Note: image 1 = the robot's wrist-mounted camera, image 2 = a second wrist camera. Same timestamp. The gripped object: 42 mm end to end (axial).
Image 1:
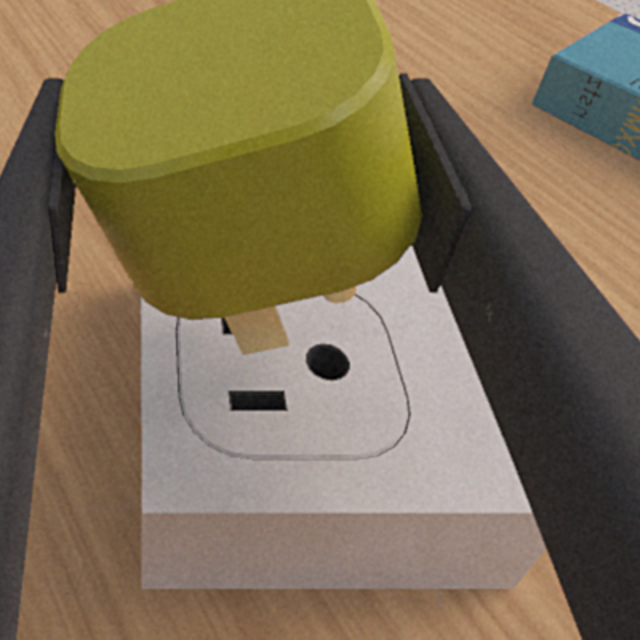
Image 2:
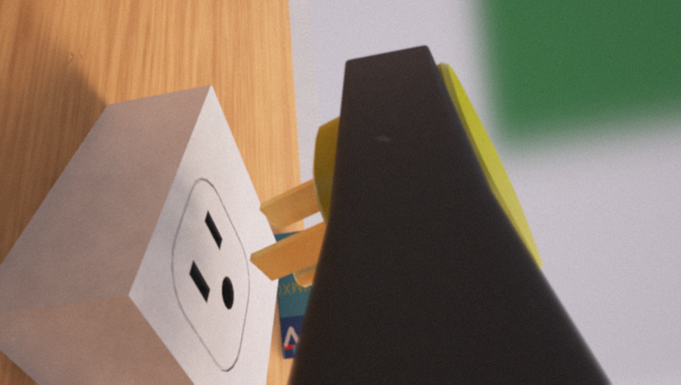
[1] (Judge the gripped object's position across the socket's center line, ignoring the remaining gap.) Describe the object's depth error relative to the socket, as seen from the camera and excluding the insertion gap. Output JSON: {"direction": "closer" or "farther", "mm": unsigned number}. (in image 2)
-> {"direction": "farther", "mm": 0.9}
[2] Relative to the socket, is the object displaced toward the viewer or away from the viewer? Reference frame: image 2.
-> Away from the viewer
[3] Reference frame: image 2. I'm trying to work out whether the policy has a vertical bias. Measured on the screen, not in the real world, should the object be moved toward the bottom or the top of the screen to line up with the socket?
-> Bottom
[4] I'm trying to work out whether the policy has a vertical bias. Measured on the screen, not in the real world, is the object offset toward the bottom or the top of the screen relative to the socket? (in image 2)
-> Top
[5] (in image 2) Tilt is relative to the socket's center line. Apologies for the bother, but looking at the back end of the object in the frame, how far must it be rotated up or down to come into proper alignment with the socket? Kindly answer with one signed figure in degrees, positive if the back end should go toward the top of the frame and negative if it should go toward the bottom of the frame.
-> -13.2°
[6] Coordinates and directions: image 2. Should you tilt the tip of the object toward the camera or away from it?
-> toward
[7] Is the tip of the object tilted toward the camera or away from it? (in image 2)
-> away
